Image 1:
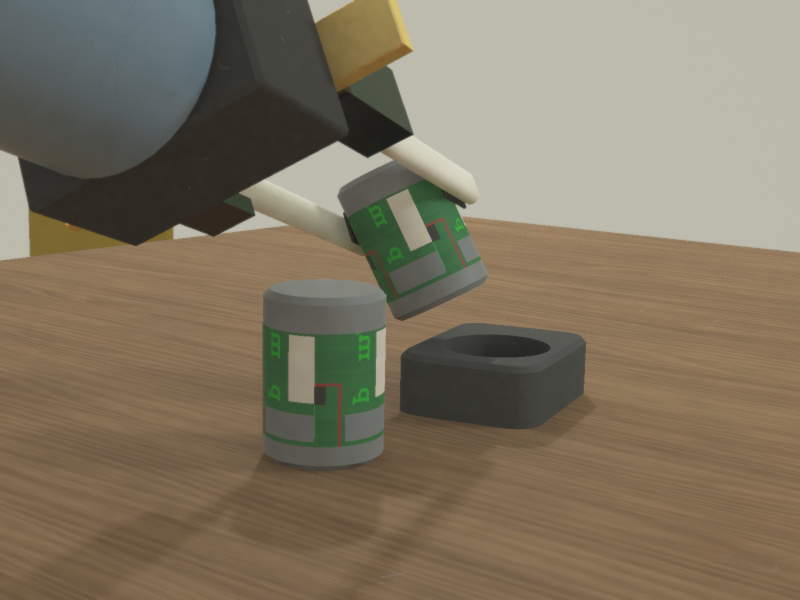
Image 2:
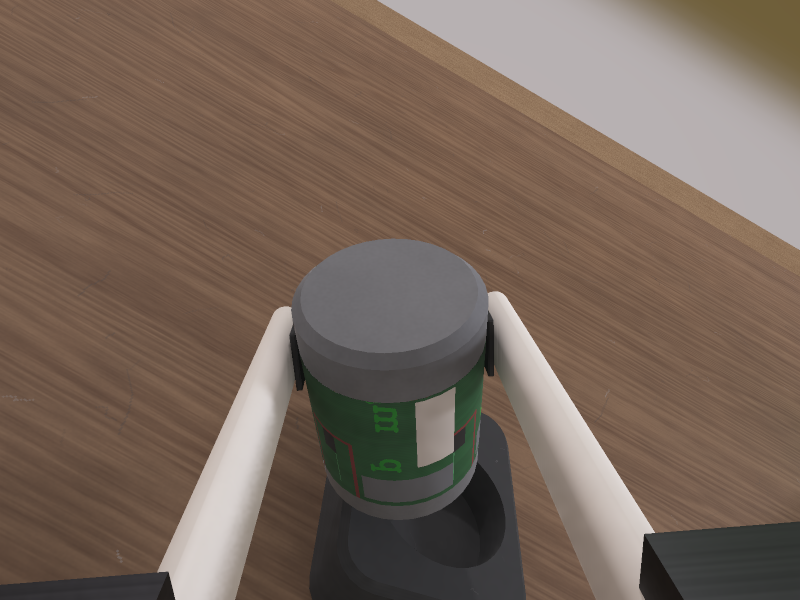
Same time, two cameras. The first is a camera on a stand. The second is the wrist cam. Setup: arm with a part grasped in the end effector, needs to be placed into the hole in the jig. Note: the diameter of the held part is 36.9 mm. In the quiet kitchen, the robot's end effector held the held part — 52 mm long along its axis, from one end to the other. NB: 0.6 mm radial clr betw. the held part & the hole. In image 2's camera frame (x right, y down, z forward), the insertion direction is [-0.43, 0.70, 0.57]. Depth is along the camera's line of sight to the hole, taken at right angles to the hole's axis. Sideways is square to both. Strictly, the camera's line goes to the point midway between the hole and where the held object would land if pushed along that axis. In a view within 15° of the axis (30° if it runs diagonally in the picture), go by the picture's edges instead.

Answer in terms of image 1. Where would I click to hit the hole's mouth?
(496, 345)
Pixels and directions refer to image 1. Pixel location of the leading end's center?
(443, 301)
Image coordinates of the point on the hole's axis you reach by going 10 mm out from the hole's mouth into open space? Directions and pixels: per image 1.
(497, 317)
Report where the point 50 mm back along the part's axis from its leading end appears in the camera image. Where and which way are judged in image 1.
(383, 173)
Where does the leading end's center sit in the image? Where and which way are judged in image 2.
(400, 453)
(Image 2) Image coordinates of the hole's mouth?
(443, 496)
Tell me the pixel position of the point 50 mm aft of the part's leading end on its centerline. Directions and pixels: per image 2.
(389, 296)
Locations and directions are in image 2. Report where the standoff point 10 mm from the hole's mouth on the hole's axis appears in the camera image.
(461, 476)
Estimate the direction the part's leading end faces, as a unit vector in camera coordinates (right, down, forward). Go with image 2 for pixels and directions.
[0.04, 0.76, 0.65]
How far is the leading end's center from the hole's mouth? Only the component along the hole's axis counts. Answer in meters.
0.014 m
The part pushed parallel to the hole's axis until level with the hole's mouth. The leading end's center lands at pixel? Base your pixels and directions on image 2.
(376, 484)
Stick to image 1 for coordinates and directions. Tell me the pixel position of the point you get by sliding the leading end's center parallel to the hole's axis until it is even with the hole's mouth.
(442, 341)
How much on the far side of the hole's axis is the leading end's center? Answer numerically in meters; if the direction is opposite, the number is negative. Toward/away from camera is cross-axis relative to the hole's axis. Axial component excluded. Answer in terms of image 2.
-0.013
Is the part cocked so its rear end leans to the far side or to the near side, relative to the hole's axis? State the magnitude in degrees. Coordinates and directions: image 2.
near side, 18°
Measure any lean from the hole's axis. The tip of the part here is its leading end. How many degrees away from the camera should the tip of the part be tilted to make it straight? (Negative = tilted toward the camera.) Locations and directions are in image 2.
-18°
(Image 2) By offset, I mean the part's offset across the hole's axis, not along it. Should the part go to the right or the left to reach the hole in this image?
The right
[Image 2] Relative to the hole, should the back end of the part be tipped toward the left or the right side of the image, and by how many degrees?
Toward the right side, 22 degrees
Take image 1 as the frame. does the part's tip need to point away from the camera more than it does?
yes
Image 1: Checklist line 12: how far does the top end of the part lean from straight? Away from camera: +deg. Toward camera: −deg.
7°
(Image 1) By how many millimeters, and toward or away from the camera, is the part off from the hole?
4 mm away from the camera.
